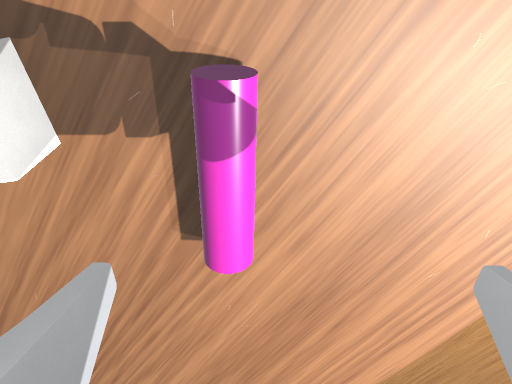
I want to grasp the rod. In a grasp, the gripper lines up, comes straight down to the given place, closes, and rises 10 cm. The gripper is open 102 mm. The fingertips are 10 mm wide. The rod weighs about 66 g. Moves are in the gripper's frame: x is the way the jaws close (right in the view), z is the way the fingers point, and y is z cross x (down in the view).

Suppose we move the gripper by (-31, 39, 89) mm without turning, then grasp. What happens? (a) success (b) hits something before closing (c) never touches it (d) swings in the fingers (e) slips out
a

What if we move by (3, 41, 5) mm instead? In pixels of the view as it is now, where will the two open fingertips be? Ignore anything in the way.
(153, 349) and (442, 351)
